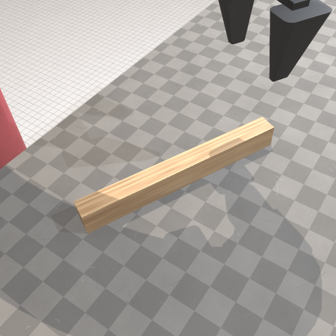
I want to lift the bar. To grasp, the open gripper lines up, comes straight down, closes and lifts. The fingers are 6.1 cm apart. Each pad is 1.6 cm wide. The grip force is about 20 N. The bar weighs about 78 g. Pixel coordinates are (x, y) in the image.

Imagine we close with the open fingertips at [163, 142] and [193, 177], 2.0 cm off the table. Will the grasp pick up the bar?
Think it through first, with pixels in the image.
Way in: clear.
The fingers overlap it by 0.8 cm from their tips.
Width at the pads: 2.0 cm
Once gripped, the pads press on it head-on.
Weight: about 78 g
Center of mass: [182, 170], 0.2 cm horizontally from the middle of where it's gripped
The pads can hold that.
Answer: Yes.
